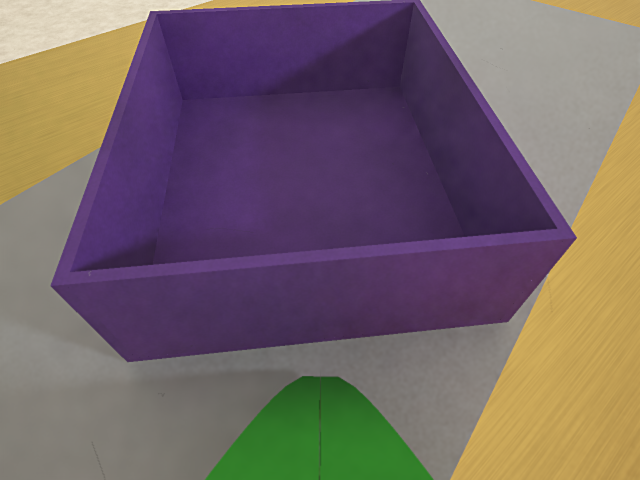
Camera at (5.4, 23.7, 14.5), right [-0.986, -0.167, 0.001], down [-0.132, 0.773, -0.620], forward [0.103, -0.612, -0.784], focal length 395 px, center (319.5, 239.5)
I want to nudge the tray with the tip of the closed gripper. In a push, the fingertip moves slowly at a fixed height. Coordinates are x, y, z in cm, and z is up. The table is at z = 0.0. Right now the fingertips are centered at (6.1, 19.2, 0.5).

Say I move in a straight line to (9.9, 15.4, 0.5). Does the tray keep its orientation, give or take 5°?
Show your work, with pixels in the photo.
The push goes from (320, 387) to (247, 281).
In the photo, it goes mostly up.
The center of mass is at (303, 158). Projected to the push's height, it's at (304, 179).
The push's line passes left of the center of mass.
Pushing up, left of the center of mass, turns it clockwise.
Answer: No.
